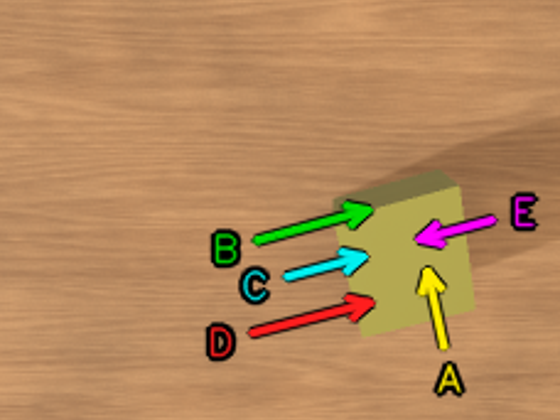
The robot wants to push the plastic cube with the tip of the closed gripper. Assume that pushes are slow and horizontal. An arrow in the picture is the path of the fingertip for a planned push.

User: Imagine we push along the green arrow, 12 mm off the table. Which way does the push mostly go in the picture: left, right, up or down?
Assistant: right

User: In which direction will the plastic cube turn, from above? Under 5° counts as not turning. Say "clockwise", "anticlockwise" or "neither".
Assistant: clockwise
